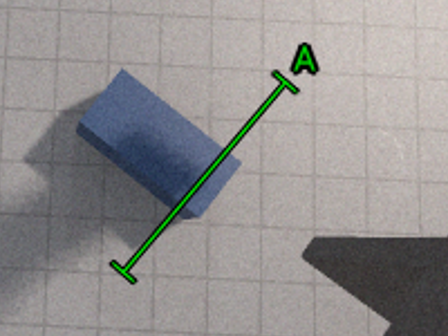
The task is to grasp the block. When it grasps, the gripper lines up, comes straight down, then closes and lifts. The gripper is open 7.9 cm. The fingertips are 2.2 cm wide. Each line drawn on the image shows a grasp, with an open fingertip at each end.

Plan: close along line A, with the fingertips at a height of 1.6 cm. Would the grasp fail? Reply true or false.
false
